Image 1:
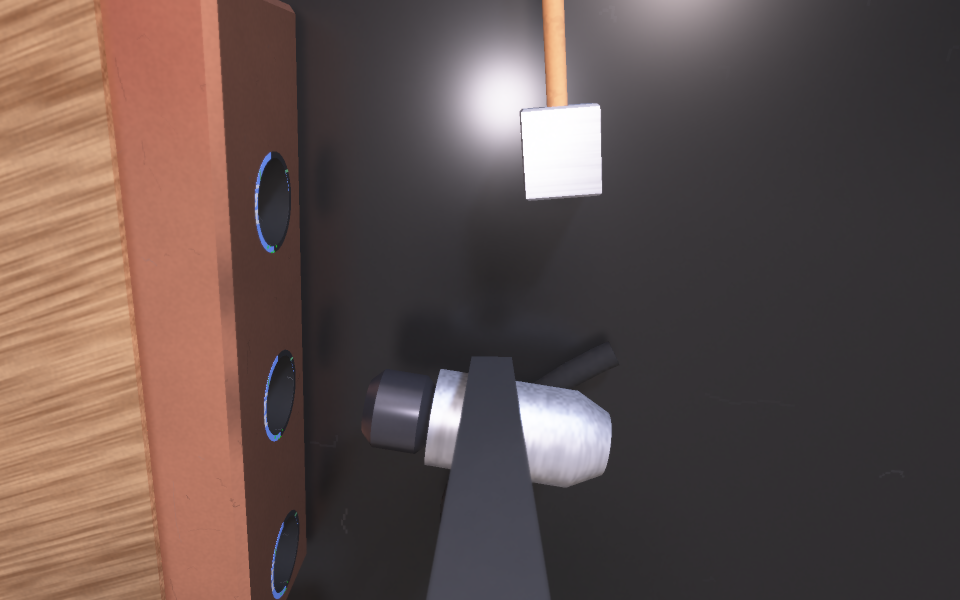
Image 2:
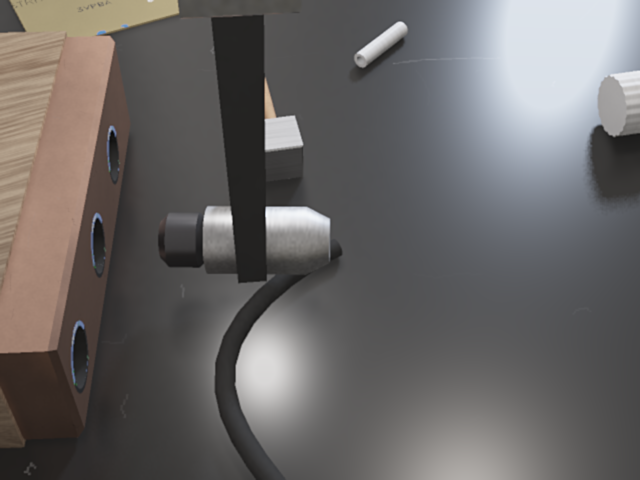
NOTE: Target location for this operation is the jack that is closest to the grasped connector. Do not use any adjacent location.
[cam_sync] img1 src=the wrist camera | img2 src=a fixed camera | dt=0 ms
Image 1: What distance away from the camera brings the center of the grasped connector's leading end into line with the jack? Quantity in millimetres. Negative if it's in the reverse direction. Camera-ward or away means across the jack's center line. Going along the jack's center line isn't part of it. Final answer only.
1.3

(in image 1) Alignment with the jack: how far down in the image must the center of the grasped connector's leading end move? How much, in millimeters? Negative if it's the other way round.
-0.8

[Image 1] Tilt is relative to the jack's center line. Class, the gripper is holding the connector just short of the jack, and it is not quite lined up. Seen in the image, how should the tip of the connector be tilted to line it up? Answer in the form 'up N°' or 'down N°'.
down 4°

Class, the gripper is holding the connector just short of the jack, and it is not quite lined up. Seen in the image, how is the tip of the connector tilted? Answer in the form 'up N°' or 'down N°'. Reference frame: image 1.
up 4°

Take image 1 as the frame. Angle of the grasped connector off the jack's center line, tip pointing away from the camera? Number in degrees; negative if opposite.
-1

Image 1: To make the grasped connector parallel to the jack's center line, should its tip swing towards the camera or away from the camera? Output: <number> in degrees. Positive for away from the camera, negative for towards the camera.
1
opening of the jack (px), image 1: (280, 394)
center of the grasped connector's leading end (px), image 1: (368, 405)
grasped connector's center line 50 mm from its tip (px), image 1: (600, 443)
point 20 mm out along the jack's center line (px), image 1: (372, 402)
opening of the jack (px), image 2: (98, 245)
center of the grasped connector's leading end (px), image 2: (162, 239)
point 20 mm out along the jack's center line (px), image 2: (164, 243)
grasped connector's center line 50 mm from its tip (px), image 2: (327, 240)
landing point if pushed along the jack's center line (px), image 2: (97, 242)
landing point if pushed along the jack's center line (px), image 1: (278, 398)

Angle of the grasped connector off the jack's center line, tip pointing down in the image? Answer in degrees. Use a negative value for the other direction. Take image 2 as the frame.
-2

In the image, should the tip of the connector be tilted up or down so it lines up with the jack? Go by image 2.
down
